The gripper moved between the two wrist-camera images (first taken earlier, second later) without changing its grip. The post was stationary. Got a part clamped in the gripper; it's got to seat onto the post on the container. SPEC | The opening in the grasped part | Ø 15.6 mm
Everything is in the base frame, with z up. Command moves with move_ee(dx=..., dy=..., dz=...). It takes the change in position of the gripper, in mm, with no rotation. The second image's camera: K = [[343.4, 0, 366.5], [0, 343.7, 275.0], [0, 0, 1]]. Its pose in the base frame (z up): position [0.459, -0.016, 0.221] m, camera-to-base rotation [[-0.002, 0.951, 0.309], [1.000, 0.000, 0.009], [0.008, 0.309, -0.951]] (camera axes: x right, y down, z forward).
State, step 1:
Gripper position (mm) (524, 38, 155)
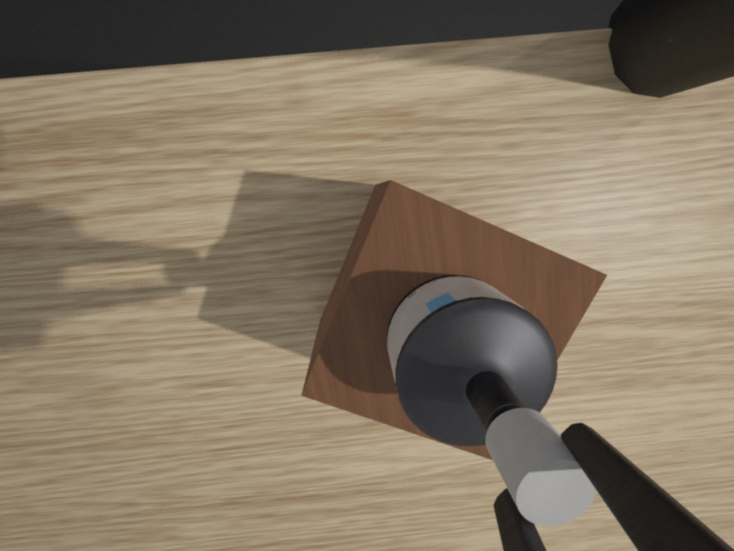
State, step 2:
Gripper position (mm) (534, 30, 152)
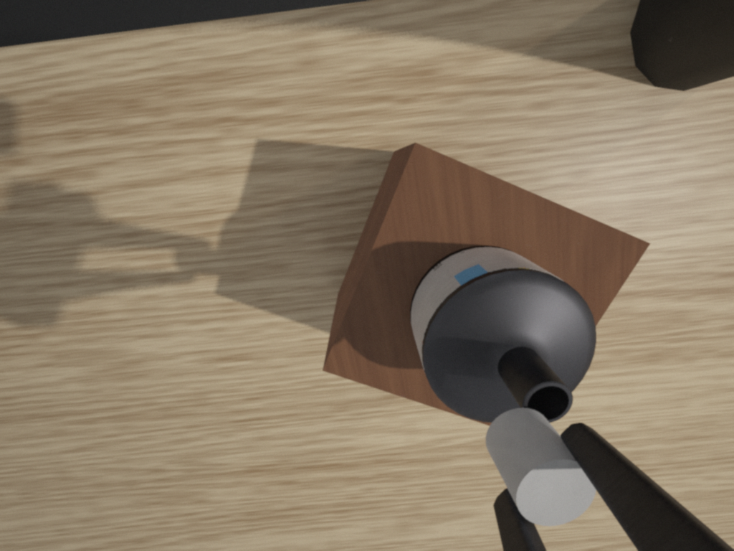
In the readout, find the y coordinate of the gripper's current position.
30 mm
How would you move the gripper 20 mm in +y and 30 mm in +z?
move_ee(dx=0, dy=20, dz=30)
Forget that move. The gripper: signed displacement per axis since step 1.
(10, -8, -3)
